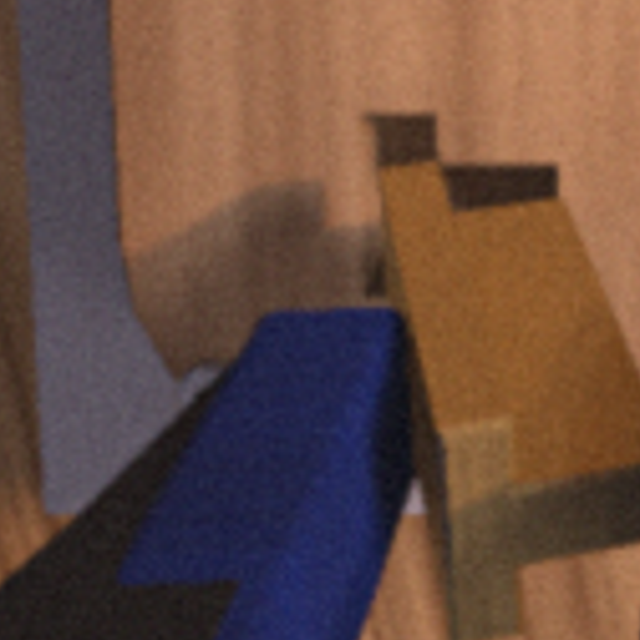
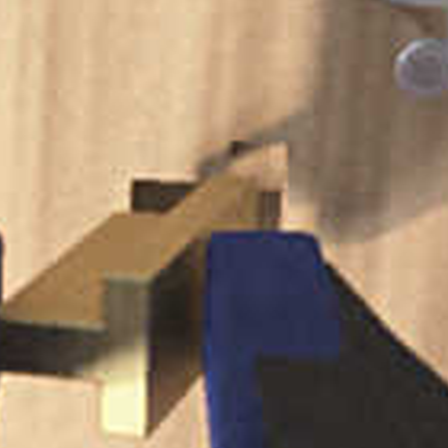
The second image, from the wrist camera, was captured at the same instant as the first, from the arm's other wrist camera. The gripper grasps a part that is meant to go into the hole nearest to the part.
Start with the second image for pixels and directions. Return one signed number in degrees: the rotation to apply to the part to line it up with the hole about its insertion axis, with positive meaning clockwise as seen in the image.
2
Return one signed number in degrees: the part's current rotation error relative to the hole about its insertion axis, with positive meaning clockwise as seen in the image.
-2
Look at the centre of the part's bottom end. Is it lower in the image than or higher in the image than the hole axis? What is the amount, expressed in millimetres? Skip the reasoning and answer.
0 mm
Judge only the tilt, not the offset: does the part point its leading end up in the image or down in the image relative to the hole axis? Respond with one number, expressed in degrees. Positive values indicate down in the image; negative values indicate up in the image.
0
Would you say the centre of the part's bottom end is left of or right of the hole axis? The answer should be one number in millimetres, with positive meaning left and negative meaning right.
2
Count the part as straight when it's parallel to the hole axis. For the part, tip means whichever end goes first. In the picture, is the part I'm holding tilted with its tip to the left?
No
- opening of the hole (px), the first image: (459, 206)
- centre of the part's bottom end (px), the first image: (475, 240)
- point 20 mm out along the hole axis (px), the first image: (398, 374)
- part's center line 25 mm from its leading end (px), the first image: (547, 468)
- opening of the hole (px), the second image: (207, 217)
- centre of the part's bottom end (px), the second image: (185, 240)
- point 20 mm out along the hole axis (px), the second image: (218, 288)
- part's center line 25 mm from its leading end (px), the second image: (88, 332)
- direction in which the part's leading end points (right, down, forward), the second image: [0.35, -0.30, 0.89]
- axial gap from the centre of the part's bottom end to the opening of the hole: 6 mm
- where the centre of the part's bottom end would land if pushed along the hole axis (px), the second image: (183, 222)
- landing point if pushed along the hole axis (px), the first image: (489, 198)
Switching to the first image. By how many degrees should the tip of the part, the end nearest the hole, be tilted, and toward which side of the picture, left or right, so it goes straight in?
14° to the right
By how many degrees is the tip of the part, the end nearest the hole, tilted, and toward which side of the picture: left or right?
14° to the left
